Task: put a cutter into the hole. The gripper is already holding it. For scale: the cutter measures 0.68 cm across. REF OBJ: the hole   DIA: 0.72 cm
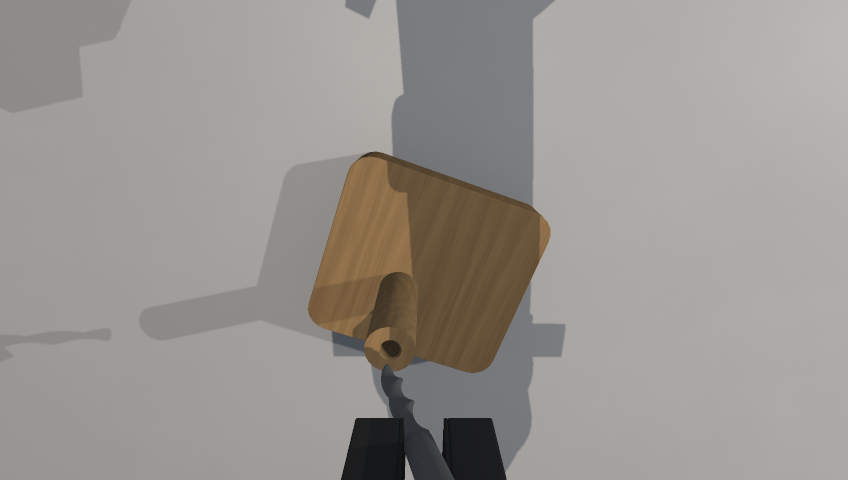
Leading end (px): (388, 373)
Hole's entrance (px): (389, 349)
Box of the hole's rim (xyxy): [379, 341, 399, 358]
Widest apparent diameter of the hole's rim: 20 px
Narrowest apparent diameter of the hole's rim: 17 px
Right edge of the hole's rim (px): (399, 351)
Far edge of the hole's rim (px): (388, 358)
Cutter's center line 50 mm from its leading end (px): (422, 453)
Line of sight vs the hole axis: 33°
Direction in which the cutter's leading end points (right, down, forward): [-0.23, 0.00, 0.97]
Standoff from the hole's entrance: 14 mm
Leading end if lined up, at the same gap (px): (386, 374)
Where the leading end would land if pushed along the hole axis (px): (392, 349)

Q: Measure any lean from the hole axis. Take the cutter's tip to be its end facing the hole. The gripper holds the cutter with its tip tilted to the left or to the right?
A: The tip is tilted to the left.

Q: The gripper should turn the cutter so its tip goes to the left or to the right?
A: So the tip goes to the right.

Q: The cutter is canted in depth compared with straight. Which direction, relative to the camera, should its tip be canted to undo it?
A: Toward the camera

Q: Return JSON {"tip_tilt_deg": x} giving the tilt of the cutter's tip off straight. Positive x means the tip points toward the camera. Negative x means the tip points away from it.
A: {"tip_tilt_deg": -19}
